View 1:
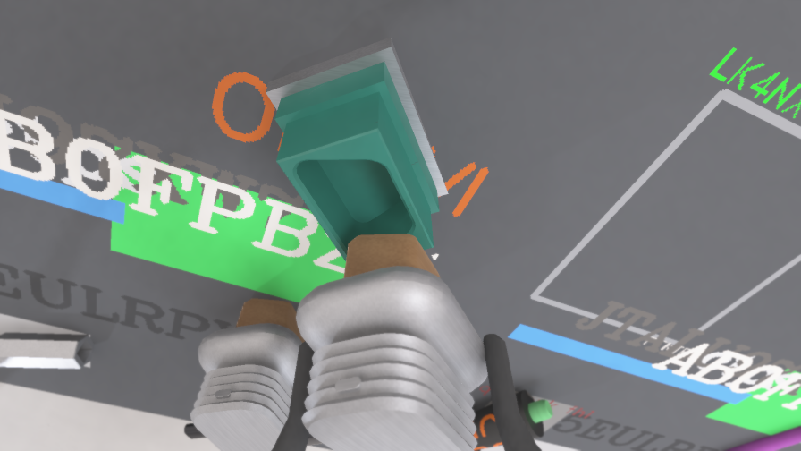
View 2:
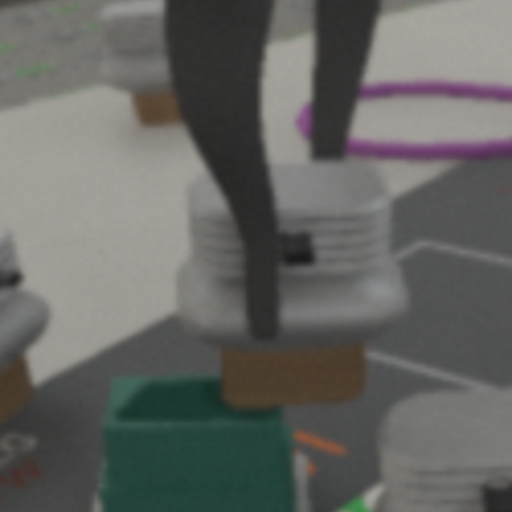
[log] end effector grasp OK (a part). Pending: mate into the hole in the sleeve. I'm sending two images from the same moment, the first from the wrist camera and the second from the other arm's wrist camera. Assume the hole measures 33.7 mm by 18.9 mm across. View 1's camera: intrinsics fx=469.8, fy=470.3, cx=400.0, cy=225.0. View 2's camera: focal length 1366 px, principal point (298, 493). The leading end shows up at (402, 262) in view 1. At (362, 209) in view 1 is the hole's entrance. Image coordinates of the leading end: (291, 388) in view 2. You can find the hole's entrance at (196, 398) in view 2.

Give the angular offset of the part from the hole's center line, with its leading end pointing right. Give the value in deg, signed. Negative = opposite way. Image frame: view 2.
0
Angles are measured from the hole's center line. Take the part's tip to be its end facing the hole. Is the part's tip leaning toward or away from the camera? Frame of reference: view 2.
It's leaning away from the camera.
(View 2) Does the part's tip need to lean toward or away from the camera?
It needs to lean toward the camera.
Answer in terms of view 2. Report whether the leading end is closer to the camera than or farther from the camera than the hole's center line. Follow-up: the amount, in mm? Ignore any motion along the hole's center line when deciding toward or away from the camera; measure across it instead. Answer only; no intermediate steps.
1.8 mm farther
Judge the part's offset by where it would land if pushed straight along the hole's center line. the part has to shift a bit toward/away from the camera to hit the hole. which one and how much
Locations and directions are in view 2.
toward, 1.8 mm
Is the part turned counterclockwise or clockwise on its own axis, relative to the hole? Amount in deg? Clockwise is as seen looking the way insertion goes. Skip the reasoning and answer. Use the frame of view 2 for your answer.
4° counterclockwise
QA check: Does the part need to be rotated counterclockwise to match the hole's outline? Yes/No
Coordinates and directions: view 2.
No
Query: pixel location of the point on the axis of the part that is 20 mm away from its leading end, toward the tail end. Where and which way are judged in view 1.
(400, 329)
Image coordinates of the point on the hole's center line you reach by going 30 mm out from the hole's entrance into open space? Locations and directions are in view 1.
(355, 318)
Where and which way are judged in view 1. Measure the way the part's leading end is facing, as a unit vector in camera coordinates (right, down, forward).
[0.03, -0.73, 0.69]
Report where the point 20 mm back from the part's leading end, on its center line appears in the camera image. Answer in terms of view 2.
(290, 305)
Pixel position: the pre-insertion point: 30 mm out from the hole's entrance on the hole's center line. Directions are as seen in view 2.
(187, 268)
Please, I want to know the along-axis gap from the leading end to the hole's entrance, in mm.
0.5
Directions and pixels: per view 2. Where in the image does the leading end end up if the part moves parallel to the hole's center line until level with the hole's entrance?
(291, 390)
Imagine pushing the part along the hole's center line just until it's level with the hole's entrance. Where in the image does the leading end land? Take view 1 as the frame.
(402, 260)
